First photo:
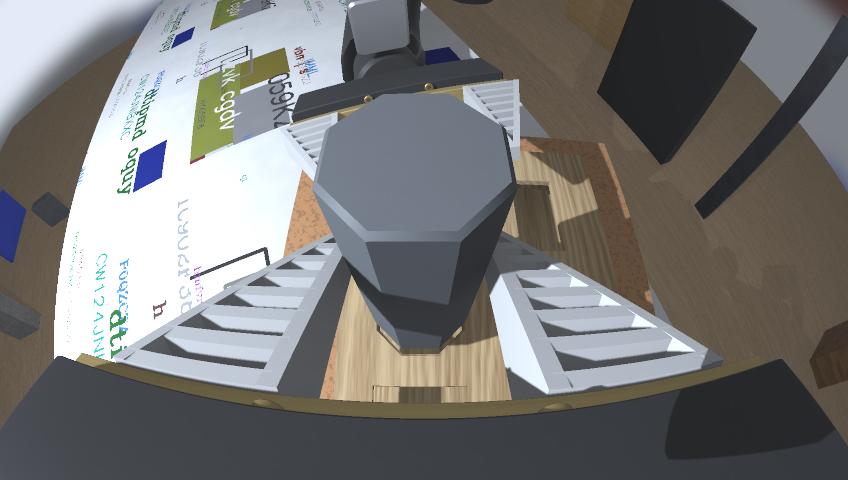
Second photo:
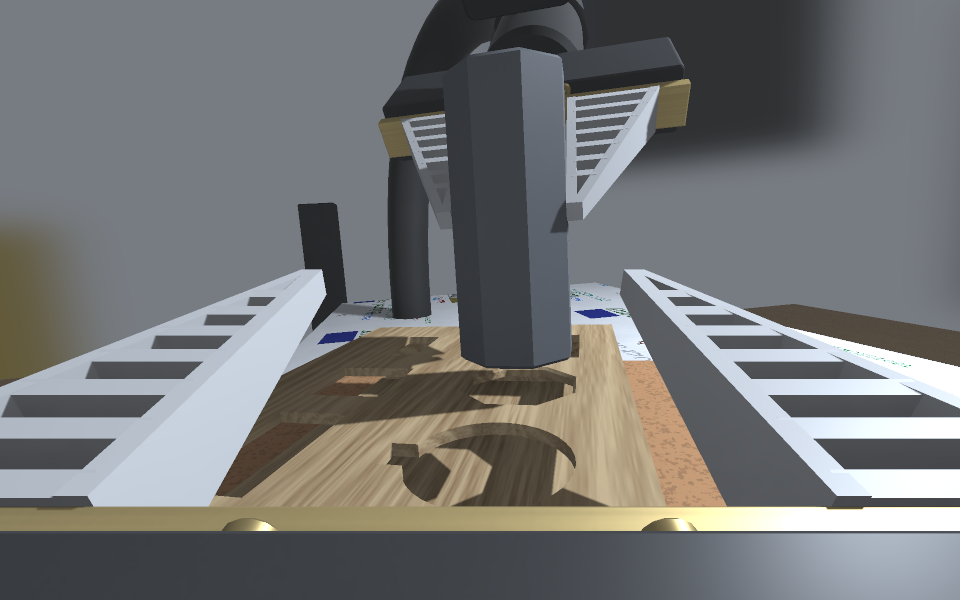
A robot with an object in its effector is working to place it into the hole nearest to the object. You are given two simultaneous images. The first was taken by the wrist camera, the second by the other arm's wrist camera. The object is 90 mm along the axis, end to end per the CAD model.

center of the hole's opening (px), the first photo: (420, 313)
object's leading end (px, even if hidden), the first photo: (420, 305)
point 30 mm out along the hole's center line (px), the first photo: (419, 289)
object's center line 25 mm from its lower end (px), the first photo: (419, 283)
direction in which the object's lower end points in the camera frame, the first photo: [0.00, 0.45, 0.89]
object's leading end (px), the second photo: (517, 353)
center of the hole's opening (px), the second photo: (519, 383)
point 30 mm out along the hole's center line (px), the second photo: (514, 297)
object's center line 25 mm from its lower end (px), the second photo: (514, 280)
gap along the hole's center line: 10.4 mm
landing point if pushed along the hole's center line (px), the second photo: (519, 383)
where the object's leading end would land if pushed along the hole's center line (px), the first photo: (420, 313)
